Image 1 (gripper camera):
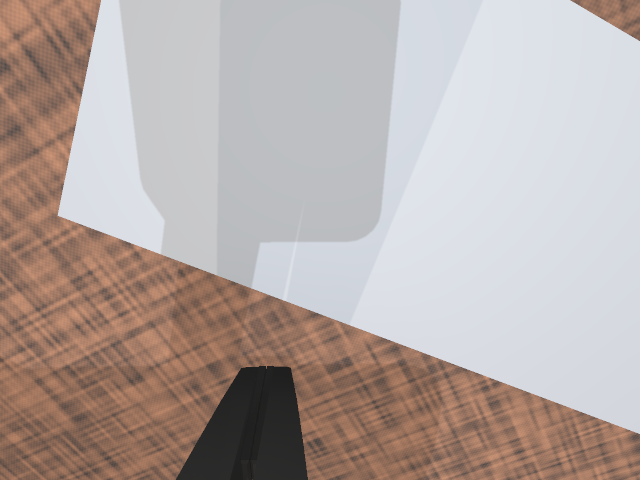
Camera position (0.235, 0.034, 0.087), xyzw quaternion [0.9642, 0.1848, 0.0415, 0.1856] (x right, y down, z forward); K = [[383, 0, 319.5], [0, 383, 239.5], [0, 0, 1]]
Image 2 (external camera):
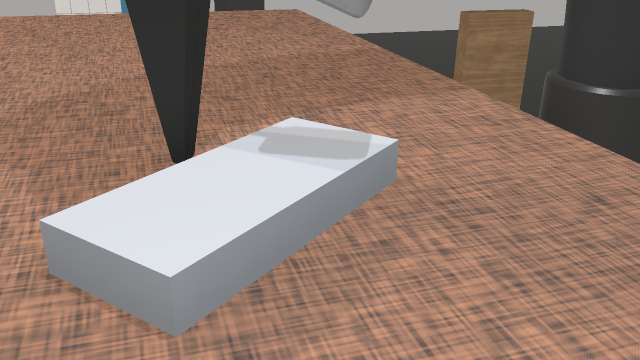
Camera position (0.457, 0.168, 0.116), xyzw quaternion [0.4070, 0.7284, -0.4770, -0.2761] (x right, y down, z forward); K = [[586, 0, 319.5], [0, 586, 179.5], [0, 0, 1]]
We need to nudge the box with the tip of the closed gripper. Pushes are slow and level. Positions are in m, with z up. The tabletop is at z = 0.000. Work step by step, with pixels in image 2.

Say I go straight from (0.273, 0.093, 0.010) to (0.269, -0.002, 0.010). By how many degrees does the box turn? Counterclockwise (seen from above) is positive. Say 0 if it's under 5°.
Center of mass: (250, 196)
Path: (396, 234) to (211, 178)
Looking along the push, its line passes 0.006 m right of the center of mass.
Pushing on the right turns it counterclockwise.
Answer: 34
